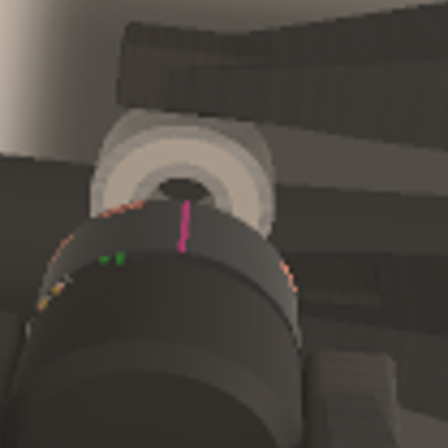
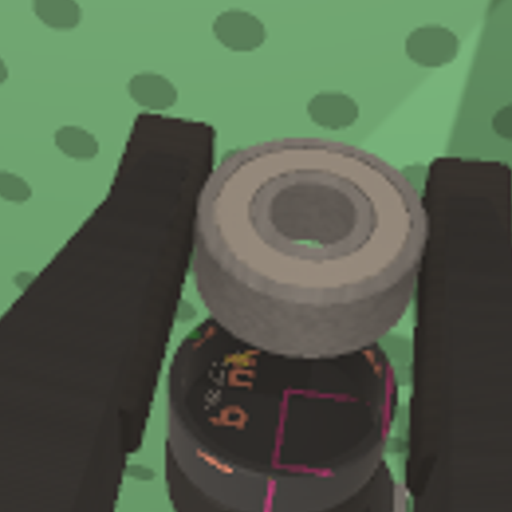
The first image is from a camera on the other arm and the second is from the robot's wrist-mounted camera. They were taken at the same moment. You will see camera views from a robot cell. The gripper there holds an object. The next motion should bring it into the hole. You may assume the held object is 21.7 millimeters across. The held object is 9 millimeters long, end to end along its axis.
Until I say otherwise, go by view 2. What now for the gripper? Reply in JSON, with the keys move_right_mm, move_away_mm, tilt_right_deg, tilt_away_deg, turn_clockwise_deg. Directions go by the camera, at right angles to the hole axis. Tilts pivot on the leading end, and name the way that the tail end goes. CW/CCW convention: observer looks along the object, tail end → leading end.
{"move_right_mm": -0.3, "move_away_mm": 0.0, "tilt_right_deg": 0, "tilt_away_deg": 0, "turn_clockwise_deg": 0}
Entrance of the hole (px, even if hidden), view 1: [169, 307]
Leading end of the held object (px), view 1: [181, 208]
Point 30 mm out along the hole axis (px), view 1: [185, 172]
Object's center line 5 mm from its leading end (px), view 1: [183, 188]
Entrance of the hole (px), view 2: [283, 383]
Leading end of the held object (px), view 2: [304, 270]
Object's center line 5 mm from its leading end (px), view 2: [309, 239]
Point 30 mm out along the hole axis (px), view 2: [309, 214]
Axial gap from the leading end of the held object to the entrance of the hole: 21.4 mm
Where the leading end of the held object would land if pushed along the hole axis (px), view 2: [286, 384]
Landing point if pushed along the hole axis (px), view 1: [169, 309]
